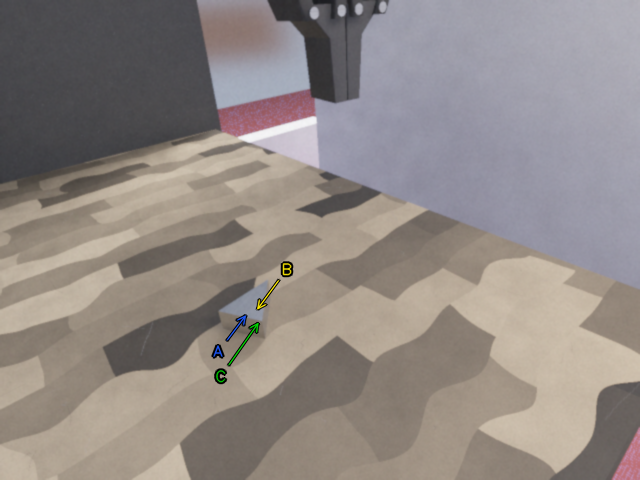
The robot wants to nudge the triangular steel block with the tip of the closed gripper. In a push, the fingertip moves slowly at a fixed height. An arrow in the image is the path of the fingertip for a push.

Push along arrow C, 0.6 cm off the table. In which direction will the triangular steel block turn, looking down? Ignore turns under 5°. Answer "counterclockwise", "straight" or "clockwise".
counterclockwise
